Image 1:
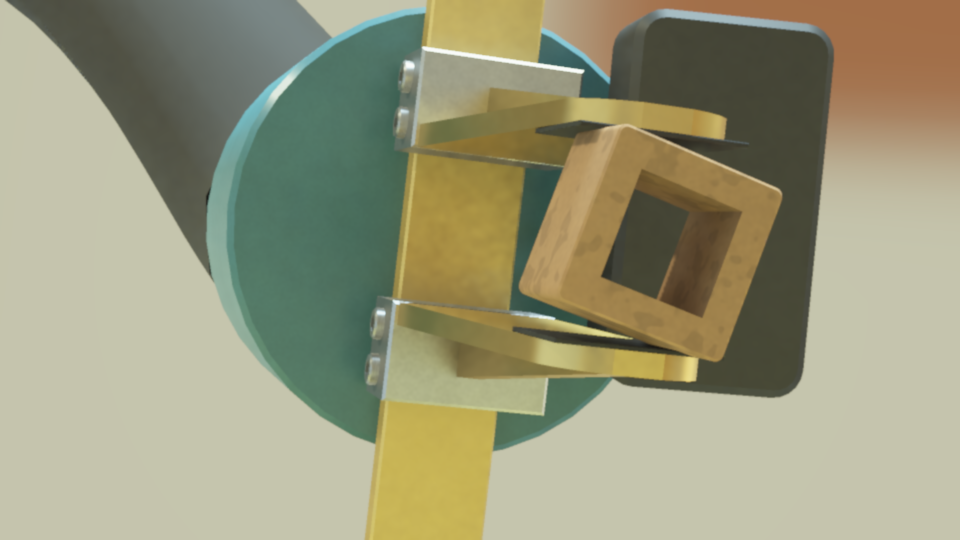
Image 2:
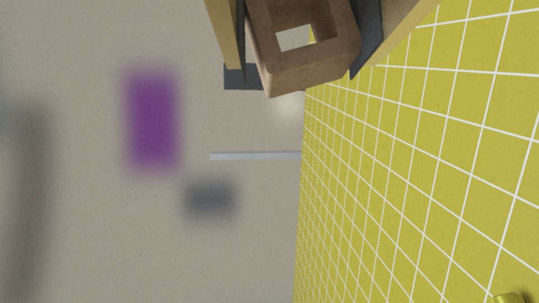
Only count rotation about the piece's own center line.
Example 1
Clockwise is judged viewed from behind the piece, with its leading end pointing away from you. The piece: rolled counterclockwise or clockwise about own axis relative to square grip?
Counterclockwise

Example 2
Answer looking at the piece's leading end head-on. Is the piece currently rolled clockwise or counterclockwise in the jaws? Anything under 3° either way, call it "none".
Clockwise

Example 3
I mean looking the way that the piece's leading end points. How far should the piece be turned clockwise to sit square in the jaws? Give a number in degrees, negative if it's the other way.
+15

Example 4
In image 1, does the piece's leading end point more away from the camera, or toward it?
Toward

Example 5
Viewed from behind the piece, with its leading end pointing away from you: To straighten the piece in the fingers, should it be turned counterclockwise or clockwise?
Clockwise
